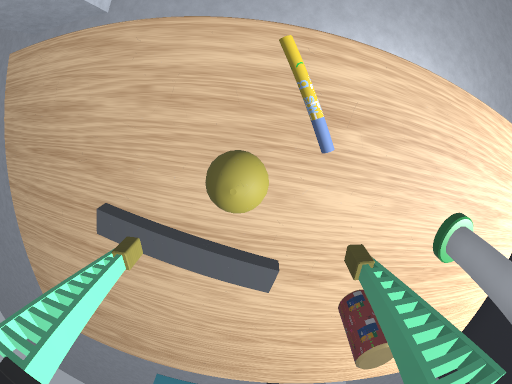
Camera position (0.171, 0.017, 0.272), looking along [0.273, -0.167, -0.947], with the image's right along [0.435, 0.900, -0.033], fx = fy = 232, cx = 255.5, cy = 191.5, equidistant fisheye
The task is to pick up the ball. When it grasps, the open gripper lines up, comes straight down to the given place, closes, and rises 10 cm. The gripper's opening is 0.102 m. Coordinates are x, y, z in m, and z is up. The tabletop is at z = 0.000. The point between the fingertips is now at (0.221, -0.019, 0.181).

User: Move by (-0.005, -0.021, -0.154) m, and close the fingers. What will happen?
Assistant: It's held firmly, and lifts cleanly.

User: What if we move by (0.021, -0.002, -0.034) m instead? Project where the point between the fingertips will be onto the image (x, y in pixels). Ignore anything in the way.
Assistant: (256, 249)

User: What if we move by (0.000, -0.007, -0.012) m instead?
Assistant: (231, 244)

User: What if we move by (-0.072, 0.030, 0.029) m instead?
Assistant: (205, 57)

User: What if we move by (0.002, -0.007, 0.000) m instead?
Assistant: (229, 262)
